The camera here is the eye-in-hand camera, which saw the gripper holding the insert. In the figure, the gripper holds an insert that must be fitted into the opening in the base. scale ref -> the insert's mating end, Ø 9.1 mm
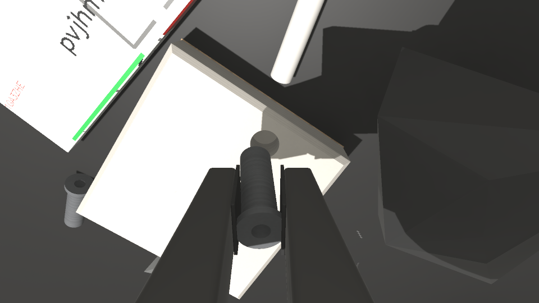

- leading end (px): [255, 158]
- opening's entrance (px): [264, 144]
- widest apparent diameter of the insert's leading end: 31 px
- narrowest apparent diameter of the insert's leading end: 24 px
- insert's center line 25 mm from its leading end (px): [260, 219]
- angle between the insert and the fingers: 7 degrees
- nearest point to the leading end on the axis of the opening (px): [264, 155]
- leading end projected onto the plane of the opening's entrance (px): [256, 147]

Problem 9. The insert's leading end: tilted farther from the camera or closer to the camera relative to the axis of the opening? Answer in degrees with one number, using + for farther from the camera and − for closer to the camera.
-15

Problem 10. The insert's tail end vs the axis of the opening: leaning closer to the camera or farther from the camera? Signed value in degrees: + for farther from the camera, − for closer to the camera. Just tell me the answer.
15

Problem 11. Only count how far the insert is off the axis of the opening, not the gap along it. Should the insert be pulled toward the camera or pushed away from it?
pulled

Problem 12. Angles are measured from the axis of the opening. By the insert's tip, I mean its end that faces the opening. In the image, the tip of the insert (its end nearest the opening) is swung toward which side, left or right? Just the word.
left

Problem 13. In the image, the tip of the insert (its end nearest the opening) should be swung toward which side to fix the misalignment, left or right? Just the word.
right

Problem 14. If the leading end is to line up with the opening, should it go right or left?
right

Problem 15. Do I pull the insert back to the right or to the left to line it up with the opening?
right

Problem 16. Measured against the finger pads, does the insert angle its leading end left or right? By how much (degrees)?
left, 4 degrees
